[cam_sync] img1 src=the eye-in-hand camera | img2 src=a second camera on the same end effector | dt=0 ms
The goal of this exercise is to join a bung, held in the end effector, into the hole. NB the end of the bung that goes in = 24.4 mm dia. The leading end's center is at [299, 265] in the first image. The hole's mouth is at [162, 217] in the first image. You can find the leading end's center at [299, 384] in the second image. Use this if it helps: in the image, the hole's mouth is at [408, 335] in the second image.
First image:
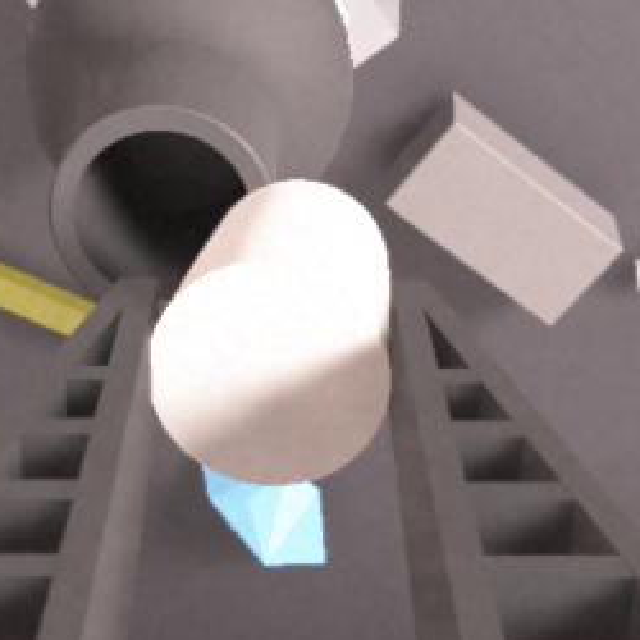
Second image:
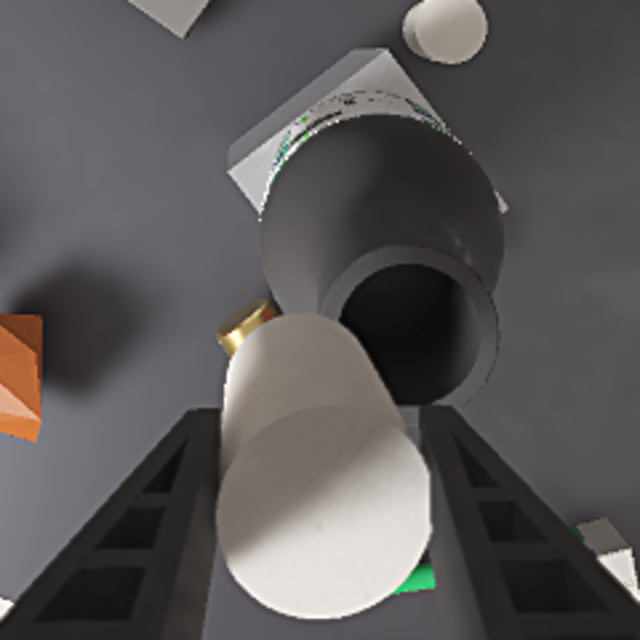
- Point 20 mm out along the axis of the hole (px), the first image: [152, 272]
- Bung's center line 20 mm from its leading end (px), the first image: [283, 323]
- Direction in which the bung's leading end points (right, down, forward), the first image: [0.07, -0.41, 0.91]
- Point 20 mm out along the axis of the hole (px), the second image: [421, 378]
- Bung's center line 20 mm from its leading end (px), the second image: [312, 447]
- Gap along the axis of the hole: 19.4 mm
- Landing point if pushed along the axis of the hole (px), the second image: [300, 341]
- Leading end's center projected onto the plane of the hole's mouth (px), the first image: [297, 213]
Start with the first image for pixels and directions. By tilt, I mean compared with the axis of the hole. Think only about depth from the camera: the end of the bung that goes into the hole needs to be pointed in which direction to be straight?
Toward the camera
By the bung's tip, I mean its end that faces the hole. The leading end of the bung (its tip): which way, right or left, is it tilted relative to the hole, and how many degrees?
Right, 6°
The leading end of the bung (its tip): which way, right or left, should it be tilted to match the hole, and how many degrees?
Left, 6°
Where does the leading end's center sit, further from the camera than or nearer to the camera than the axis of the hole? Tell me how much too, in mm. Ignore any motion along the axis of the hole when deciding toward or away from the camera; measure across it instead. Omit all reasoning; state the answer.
Nearer, 2.3 mm
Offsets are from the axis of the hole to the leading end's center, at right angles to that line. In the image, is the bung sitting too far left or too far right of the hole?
Right
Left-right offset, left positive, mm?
-18.4 mm
